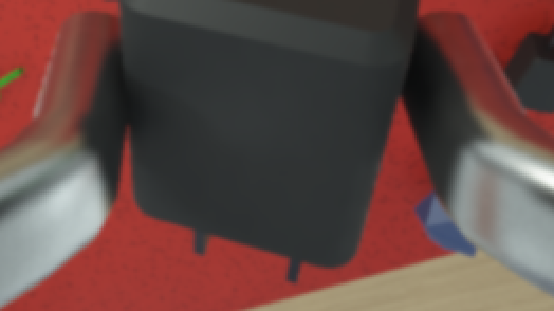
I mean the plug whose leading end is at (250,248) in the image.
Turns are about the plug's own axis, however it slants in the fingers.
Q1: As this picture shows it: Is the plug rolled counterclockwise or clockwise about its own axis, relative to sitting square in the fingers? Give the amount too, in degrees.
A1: clockwise, 17°
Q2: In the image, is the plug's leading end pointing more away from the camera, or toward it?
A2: away
